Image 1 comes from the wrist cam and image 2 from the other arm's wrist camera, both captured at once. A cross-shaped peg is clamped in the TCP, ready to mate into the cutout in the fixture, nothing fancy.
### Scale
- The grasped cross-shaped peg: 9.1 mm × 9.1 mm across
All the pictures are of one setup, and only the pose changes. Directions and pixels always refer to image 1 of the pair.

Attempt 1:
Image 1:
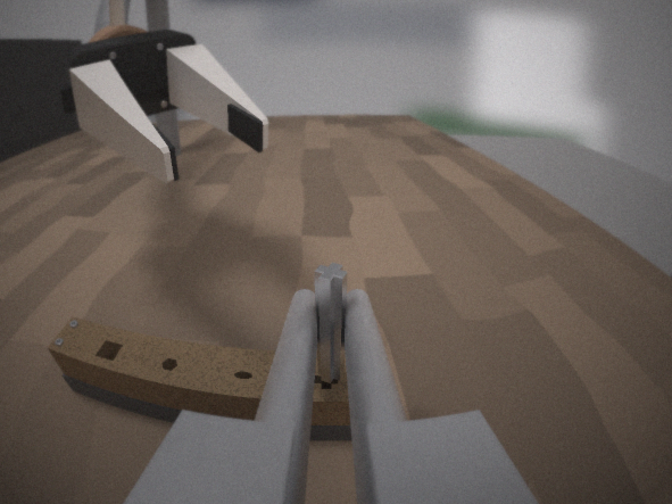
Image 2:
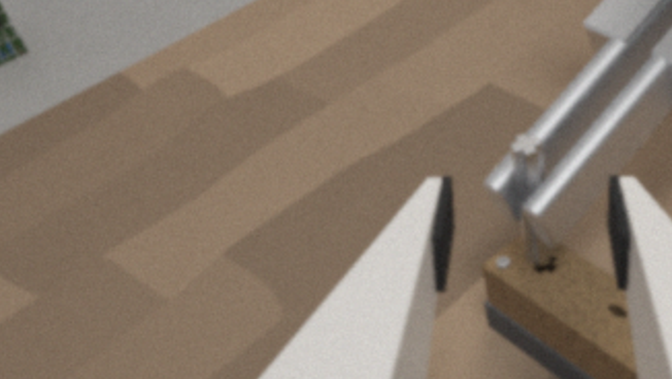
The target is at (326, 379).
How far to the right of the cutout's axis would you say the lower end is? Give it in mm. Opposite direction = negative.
1.8
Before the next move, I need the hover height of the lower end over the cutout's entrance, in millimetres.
2.9

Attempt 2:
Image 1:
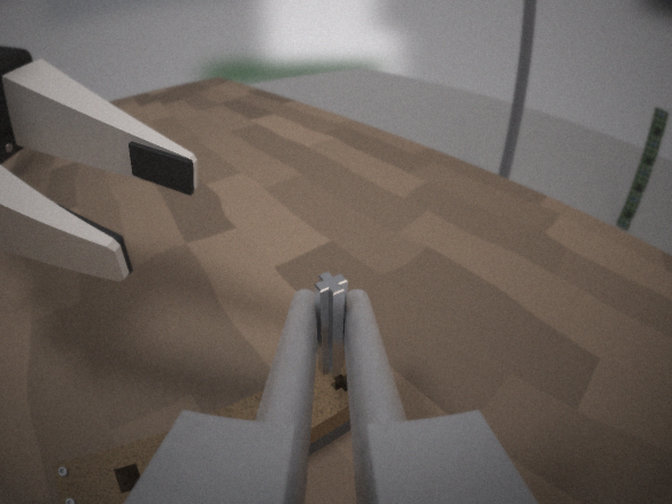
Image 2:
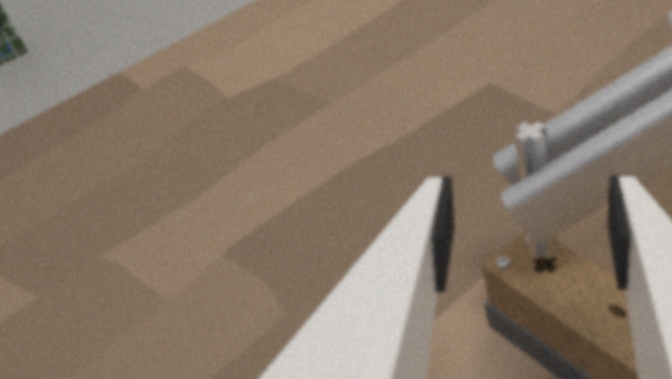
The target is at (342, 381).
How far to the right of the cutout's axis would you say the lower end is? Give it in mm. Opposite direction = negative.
-4.8
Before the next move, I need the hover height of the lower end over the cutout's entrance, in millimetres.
11.8

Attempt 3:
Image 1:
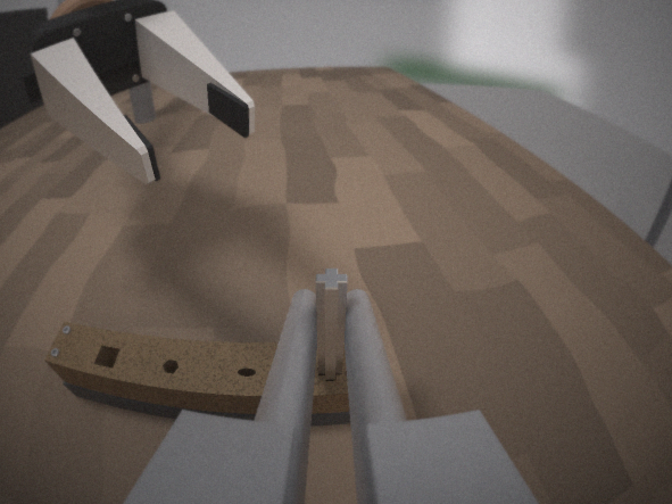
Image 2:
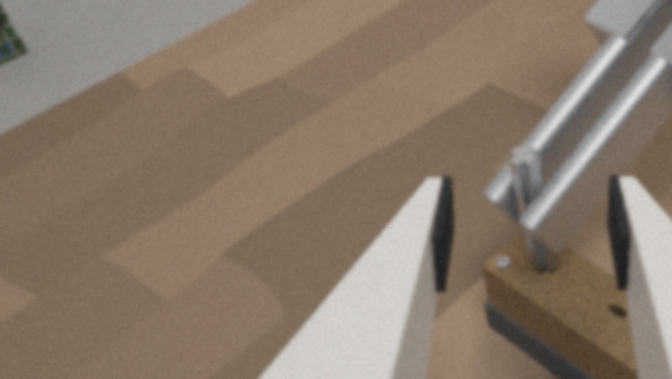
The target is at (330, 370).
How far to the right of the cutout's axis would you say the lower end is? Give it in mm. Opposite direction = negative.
0.1
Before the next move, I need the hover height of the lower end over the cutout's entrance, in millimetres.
0.4

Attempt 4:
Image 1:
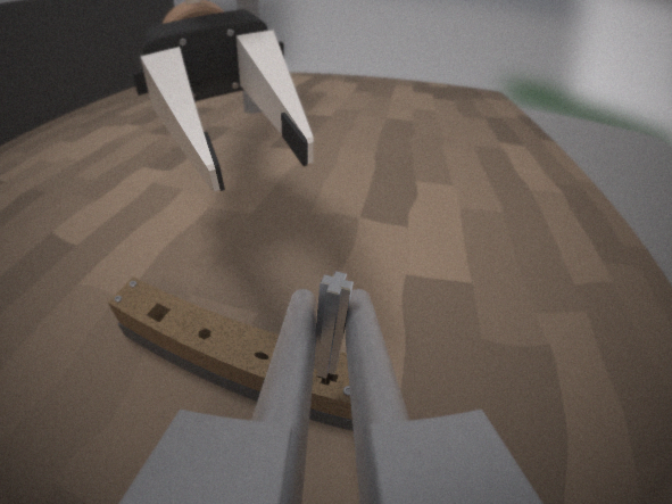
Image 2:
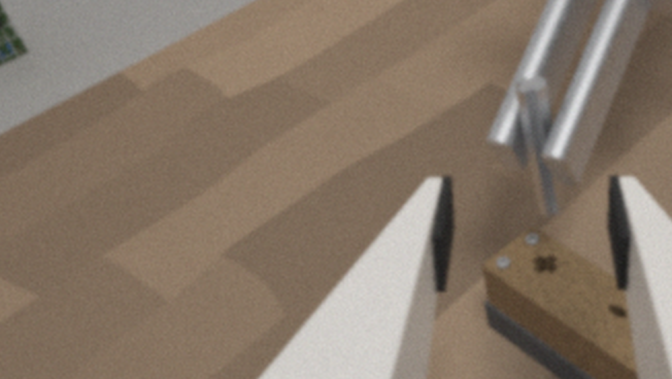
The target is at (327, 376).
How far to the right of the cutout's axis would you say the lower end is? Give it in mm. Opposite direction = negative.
-1.1
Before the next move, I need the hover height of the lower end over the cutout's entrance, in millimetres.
20.3

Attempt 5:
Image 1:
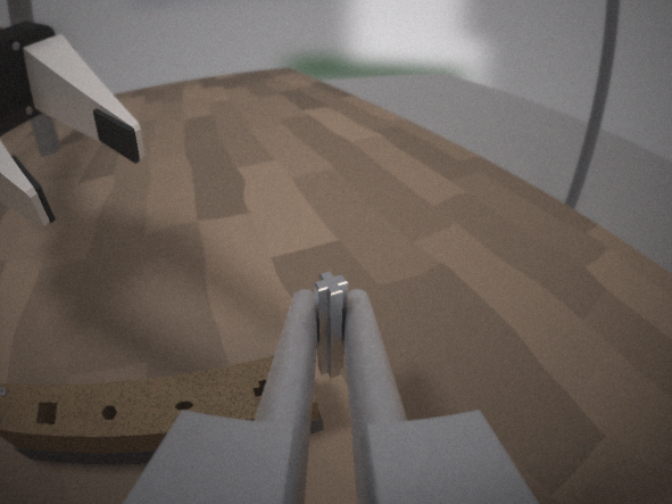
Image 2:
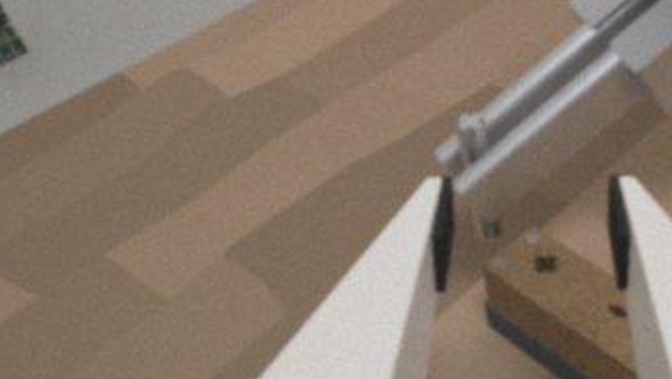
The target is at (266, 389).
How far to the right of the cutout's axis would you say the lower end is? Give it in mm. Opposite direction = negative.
25.9
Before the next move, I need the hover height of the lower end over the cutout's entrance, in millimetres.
0.2
